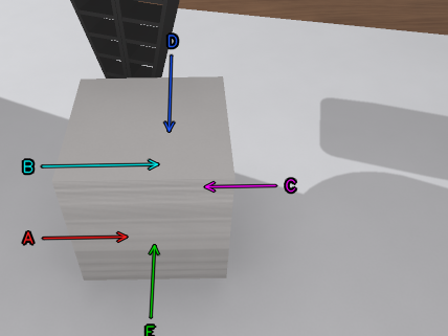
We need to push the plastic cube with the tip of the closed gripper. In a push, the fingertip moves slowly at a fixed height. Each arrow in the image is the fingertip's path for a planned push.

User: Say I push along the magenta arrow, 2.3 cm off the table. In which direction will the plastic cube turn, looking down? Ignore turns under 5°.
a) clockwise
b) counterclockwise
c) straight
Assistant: c
